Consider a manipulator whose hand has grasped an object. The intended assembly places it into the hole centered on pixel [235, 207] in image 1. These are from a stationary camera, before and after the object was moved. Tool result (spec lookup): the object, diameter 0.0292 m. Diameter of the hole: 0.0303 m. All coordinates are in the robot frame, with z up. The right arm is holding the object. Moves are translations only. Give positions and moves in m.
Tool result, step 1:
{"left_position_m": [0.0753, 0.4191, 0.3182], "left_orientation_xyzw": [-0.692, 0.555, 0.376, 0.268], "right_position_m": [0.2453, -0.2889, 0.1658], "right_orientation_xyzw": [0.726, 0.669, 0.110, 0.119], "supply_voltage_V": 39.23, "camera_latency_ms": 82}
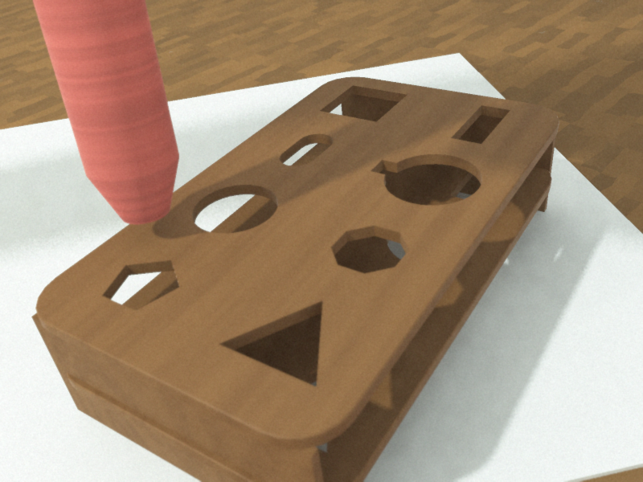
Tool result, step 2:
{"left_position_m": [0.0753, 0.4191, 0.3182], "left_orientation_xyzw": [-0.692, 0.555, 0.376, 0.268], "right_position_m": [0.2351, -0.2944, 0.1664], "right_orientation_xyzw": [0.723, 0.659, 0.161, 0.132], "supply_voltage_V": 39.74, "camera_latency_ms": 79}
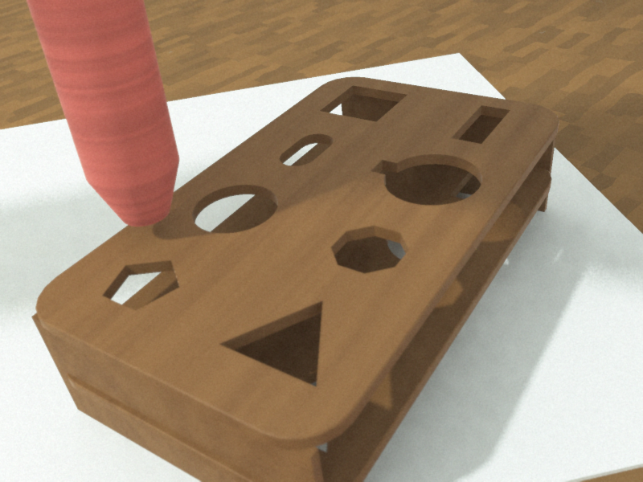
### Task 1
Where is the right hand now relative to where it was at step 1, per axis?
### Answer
[-0.0102, -0.0055, 0.0006]

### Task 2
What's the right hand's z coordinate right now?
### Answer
0.1664

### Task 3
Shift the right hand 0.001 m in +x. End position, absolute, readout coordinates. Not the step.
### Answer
[0.2361, -0.2944, 0.1664]
